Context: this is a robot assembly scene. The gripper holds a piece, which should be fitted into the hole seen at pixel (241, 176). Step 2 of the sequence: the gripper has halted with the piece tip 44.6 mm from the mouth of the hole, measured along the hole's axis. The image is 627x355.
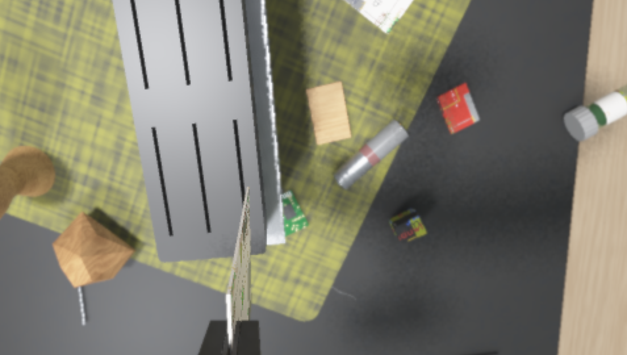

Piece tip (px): x=249, y=247
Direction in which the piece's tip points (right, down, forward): [0.01, -0.40, 0.92]
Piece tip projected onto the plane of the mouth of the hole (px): x=253, y=217
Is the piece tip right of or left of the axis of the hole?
Right
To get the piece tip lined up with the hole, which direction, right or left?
Left
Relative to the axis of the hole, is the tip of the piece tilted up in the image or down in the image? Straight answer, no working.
Up
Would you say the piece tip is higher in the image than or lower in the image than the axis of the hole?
Lower
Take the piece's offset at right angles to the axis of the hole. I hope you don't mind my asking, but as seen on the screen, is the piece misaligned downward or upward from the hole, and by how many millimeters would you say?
Downward, 20.9 mm
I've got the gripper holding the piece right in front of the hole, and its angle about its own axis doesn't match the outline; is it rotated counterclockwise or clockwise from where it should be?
It's rotated 5° clockwise from where it should be.
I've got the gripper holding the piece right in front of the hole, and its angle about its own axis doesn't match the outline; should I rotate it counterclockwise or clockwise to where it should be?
Rotate it 5° counterclockwise.
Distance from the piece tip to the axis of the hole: 21.7 mm
